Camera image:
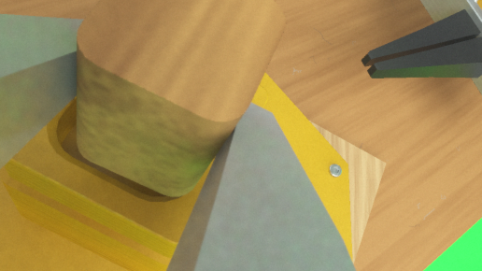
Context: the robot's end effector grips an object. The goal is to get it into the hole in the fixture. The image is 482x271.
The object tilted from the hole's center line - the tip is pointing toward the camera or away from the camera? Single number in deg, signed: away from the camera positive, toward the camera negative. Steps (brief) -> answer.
If it were straight, the object would be seen about 25° from end-on
It's seen about 24° from end-on
Its rear end leans 25 - 24 = 1° toward the camera, so its tip points away from the camera
=> 1
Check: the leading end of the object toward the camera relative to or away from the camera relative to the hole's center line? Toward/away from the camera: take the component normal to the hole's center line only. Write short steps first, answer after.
Tip at (158, 126), hole at (148, 115)
Gap along the axis ≈ 6.1 mm
Pushed straight in, it lands at (156, 135)
Its miss has a component of 19.0 px toward the camera
Scale that way ≈ 3.29 px/mm
Offset = 19.0 / 3.29 = 5.8 mm
=> Toward
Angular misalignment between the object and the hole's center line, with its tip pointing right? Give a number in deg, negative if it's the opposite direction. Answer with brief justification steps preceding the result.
Tip at (158, 126)
30 mm back along its center line: (176, 72)
If it were straight, that would be at (169, 68)
The difference has a component of 7.5 px right
At about 4.82 px/mm, that's 7.5 / 4.82 = 1.6 mm
Its rear end leans asin(1.6 / 30) = 3° that way, so its tip points left
=> -3
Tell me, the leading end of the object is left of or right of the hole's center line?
Right
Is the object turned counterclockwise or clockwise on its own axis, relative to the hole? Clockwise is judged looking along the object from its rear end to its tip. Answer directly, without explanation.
Counterclockwise
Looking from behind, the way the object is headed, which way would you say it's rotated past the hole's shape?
Counterclockwise.
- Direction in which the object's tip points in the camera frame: [-0.40, 0.46, 0.80]
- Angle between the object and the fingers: 54 degrees
